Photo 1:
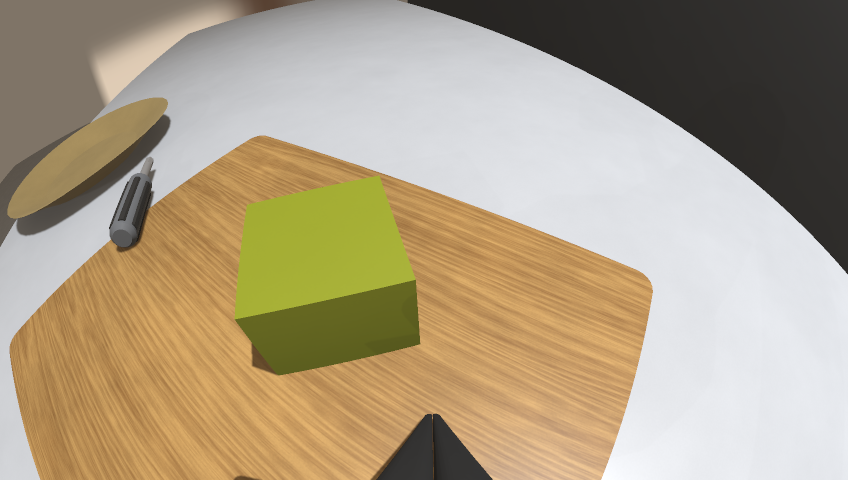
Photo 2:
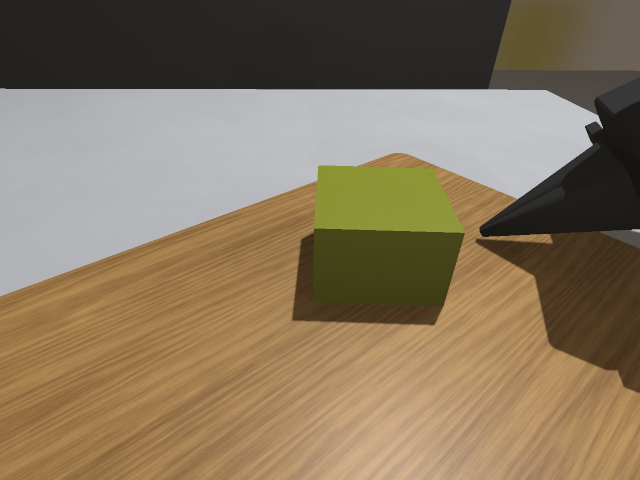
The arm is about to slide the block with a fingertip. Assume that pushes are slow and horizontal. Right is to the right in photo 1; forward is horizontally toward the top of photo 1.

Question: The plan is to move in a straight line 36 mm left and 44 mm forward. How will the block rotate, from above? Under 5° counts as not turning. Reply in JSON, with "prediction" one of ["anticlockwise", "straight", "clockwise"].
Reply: {"prediction": "straight"}
